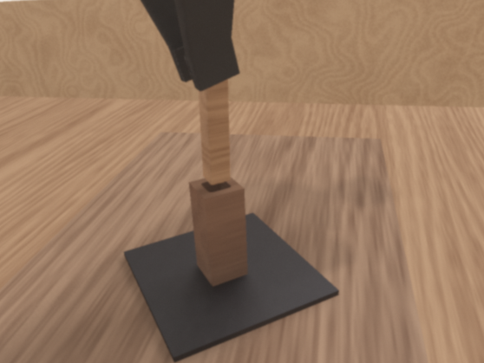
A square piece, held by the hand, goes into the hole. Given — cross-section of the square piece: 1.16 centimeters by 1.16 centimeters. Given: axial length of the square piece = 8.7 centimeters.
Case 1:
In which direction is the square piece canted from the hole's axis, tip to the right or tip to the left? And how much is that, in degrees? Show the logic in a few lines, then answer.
Tip at [216, 178]
30 mm back along its center line: [214, 126]
If it were straight, that would be at [212, 125]
The difference has a component of 1.6 px to the right
At about 2.0 px/mm, that's 1.6 / 2.0 = 0.8 mm
Its tail end leans asin(0.8 / 30) = 2° that way, so its tip points to the left
So: Left, 2 deg
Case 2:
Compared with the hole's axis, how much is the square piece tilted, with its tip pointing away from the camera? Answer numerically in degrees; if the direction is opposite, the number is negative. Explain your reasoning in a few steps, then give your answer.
Tip at [216, 178]
30 mm back along its center line: [214, 126]
If it were straight, that would be at [212, 125]
The difference has a component of 1.2 px nearer to the camera
At about 0.66 px/mm, that's 1.2 / 0.66 = 1.8 mm
Its tail end leans asin(1.8 / 30) = 3° that way, so its tip points further from the camera
So: 3
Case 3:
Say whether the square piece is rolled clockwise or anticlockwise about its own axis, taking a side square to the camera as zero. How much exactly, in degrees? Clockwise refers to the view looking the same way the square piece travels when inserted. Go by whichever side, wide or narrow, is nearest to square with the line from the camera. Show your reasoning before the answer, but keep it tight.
Across its tip, its midline runs from [207, 180] to [225, 176]
Square to the camera, that would run from [207, 179] to [226, 178]
So it's rolled about 23° anticlockwise
So: Anticlockwise, 23 deg
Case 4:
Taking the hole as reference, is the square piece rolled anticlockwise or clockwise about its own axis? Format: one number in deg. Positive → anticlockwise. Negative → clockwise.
-1
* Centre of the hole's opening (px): [215, 185]
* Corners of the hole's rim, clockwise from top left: [199, 183], [221, 177], [232, 187], [209, 193]
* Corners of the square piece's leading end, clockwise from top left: [204, 176], [221, 172], [229, 180], [211, 185]
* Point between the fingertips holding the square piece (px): [209, 76]
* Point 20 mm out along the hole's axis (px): [213, 151]
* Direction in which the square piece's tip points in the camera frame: [0.03, 0.86, 0.50]
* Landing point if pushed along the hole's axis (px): [217, 185]
